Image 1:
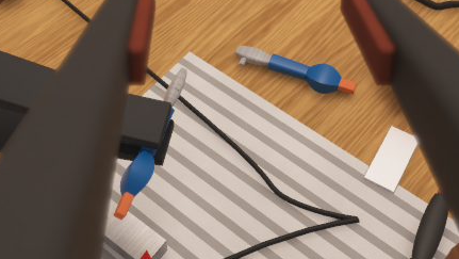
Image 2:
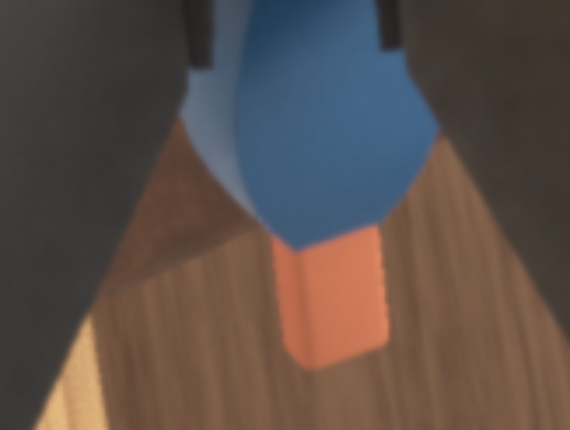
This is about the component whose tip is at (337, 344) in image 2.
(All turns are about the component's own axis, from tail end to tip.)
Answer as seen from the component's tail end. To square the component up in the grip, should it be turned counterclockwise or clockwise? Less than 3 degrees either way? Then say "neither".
clockwise
